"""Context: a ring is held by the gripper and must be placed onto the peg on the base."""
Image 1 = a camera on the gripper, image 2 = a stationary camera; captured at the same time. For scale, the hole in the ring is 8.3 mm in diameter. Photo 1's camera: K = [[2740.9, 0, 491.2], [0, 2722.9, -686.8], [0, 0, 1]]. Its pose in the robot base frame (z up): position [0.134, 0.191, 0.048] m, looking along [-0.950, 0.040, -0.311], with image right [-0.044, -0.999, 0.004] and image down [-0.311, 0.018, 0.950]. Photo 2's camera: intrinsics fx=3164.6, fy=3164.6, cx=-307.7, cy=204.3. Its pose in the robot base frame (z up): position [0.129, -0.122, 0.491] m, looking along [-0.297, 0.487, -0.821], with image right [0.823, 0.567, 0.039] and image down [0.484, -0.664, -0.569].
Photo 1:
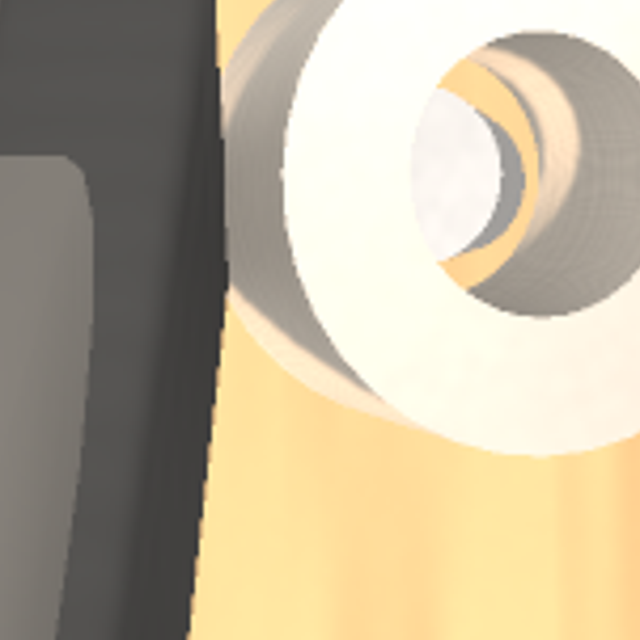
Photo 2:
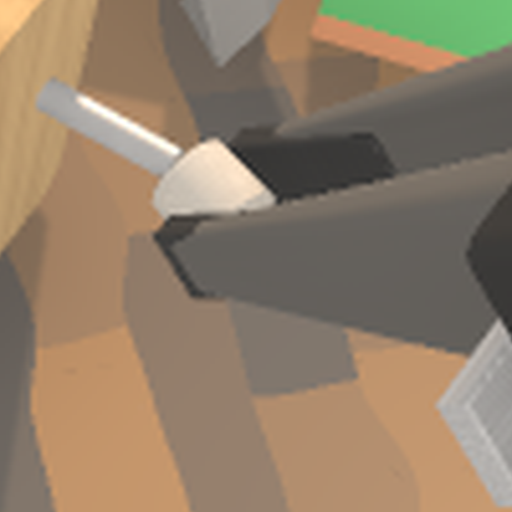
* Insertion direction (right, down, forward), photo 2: [-0.82, -0.48, 0.30]
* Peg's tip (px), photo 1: (414, 174)
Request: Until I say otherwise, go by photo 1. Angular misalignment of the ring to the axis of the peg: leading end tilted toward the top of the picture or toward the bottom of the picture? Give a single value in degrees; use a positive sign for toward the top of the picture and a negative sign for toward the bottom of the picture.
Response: 0
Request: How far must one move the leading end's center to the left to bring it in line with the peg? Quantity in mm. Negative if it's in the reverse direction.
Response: 0.5
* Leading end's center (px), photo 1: (424, 172)
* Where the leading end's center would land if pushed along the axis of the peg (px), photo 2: (173, 167)
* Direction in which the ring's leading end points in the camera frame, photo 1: [-0.28, 0.29, 0.91]
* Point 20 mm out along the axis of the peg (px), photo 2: (275, 220)
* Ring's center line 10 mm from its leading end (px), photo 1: (507, 172)
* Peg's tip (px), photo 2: (174, 164)
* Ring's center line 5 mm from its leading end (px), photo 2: (205, 193)
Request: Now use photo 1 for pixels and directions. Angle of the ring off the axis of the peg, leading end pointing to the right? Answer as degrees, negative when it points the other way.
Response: -19
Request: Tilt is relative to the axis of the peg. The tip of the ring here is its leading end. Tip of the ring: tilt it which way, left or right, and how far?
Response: 19° to the right
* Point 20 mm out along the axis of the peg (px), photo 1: (365, 166)
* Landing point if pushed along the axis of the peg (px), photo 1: (429, 173)
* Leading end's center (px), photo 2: (186, 174)
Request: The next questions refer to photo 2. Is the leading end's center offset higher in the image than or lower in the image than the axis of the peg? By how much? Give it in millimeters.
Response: 0.5 mm lower
